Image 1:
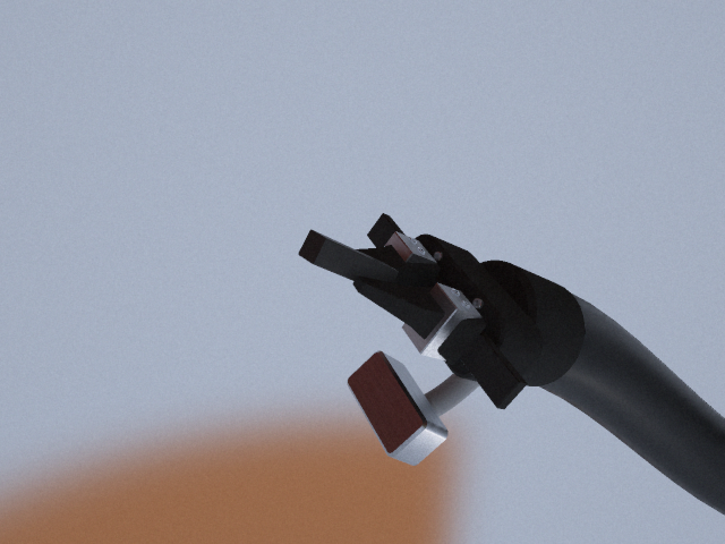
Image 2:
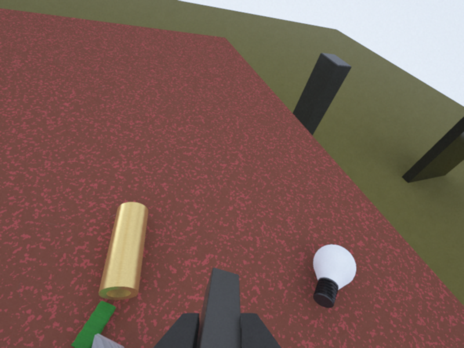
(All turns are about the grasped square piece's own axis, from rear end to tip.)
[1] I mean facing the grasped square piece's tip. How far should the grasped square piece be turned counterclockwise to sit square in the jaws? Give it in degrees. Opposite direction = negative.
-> -17.0
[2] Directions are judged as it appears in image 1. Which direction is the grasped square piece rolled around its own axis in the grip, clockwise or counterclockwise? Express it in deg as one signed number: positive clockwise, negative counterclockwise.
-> -17.0
